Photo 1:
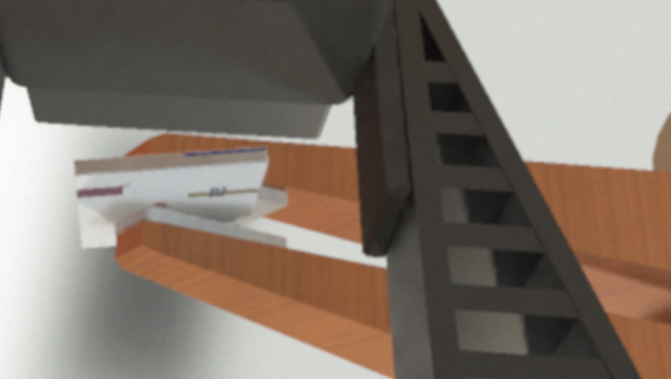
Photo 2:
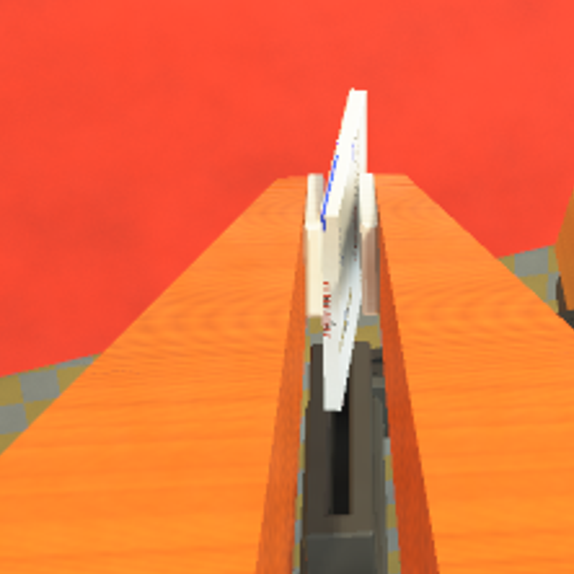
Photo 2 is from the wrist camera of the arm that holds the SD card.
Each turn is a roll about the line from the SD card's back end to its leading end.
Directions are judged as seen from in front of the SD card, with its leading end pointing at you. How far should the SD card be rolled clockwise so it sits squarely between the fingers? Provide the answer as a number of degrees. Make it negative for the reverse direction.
9.3
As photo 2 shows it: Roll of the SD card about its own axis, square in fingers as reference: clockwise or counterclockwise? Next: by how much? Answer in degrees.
9.3° clockwise
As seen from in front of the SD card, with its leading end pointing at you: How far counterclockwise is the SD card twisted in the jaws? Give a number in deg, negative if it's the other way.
9.3
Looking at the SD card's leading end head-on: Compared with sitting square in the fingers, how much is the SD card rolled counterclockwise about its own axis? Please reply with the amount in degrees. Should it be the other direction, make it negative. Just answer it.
9.3
